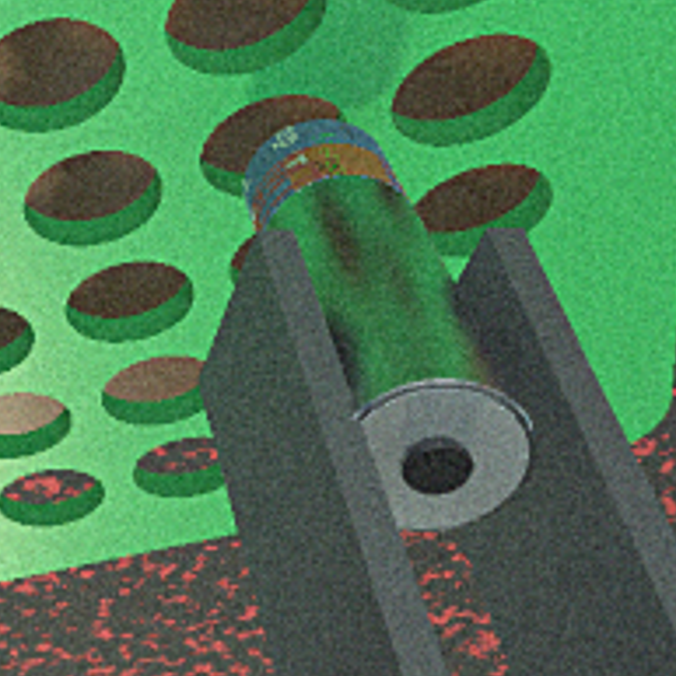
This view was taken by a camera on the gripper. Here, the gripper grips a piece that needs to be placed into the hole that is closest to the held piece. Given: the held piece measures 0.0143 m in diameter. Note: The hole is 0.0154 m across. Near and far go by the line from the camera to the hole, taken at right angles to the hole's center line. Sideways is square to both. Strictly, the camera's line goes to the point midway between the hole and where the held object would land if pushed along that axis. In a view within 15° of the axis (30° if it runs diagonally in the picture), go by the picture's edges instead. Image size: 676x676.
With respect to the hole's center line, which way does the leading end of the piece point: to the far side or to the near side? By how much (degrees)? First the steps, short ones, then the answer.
If it were straight, the piece would be seen about 49° from end-on
It's seen about 27° from end-on
Its rear end leans 49 - 27 = 22° to the near side, so its leading end points to the far side
=> far side, 22 degrees

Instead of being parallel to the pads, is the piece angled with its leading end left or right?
right

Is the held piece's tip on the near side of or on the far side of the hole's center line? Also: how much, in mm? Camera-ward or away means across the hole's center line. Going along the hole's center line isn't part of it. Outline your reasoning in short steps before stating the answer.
Leading end at (314, 181), hole at (273, 148)
Gap along the axis ≈ 4.6 mm
Pushed straight in, it lands at (303, 150)
Its miss has a component of 11.8 px to the far side
Scale that way ≈ 6.28 px/mm
Offset = 11.8 / 6.28 = 1.9 mm
=> far side, 1.9 mm

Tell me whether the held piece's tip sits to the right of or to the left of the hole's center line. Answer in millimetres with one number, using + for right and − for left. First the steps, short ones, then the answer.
Leading end at (314, 181), hole at (273, 148)
Gap along the axis ≈ 4.6 mm
Pushed straight in, it lands at (303, 150)
Its miss has a component of 26.7 px right
Scale that way ≈ 10.07 px/mm
Offset = 26.7 / 10.07 = 2.7 mm
=> 2.7

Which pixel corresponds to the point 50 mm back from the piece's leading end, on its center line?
(434, 461)

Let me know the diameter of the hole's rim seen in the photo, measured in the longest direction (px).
154 px

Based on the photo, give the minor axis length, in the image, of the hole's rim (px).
96 px

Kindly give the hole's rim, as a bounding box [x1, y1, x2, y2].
[200, 94, 349, 198]

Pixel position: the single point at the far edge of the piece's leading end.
(335, 236)

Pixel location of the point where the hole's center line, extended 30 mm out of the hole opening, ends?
(353, 370)

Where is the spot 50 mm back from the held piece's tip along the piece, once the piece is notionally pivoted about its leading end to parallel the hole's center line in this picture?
(475, 610)
